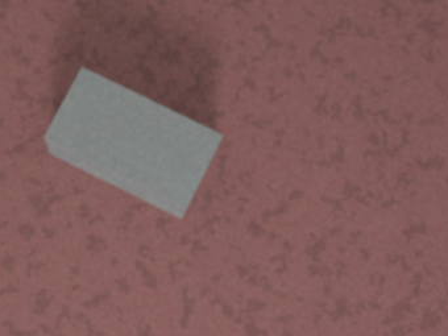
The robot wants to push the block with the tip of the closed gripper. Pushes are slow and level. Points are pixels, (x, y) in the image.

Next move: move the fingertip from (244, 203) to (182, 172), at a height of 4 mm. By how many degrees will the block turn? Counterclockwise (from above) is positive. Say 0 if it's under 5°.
0
